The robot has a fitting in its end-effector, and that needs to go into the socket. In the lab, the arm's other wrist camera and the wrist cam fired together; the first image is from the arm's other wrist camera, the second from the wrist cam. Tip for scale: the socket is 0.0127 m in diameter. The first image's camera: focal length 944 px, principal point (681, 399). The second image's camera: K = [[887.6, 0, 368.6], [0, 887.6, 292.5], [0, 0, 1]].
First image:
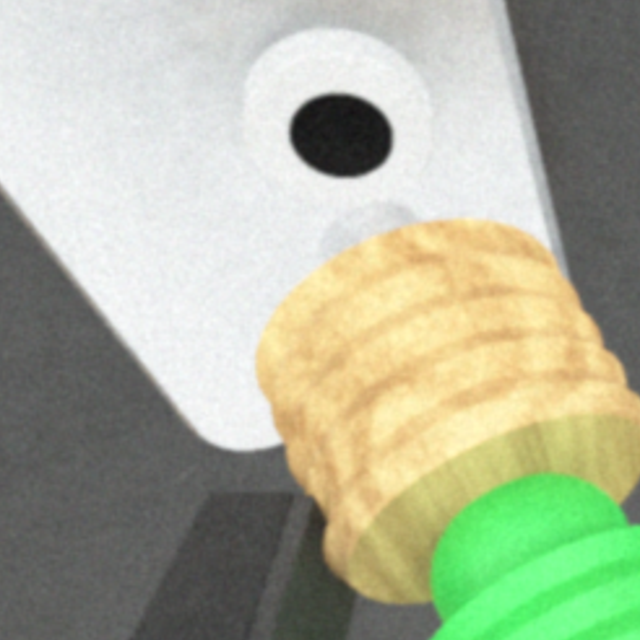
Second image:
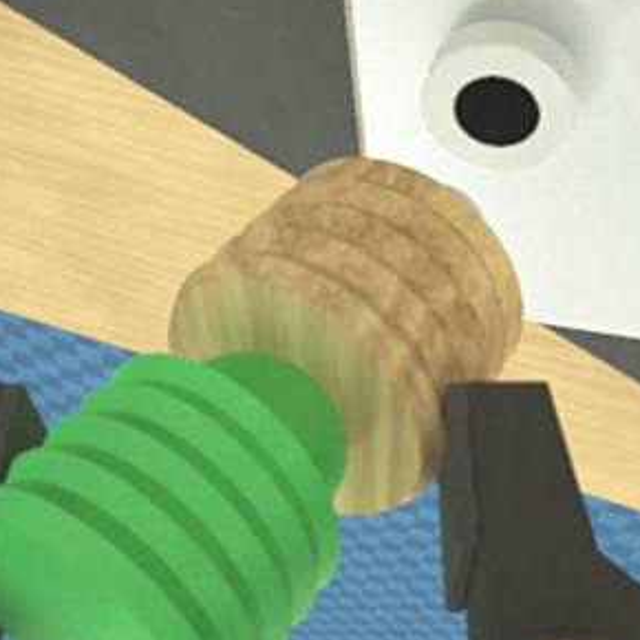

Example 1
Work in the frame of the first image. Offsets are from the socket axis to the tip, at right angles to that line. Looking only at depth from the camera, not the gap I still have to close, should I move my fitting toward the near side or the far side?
Toward the far side.
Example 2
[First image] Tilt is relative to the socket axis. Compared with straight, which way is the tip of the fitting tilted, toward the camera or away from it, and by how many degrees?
Toward the camera, 6.9°
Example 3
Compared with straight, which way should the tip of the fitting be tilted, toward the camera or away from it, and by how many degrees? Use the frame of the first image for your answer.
Away from the camera, 6.9°
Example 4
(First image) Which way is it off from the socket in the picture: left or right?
Right
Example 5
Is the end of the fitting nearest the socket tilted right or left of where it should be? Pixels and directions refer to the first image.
left
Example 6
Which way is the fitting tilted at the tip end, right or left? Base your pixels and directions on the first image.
Left
